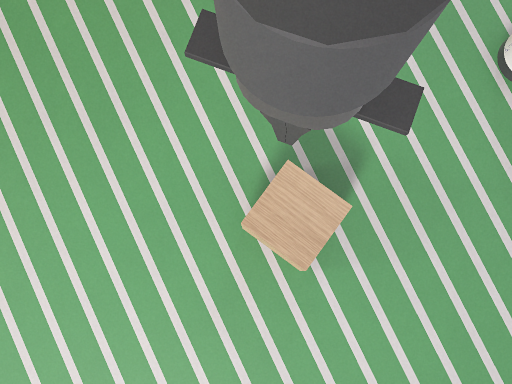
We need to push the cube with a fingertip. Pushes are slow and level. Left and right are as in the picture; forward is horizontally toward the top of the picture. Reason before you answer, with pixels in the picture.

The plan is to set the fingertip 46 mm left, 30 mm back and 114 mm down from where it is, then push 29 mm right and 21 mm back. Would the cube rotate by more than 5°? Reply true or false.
Center of mass: (294, 218)
Path: (226, 199) to (262, 224)
Looking along the push, its line passes 20 mm right of the center of mass.
Pushing on the right turns it counterclockwise.
Answer: true
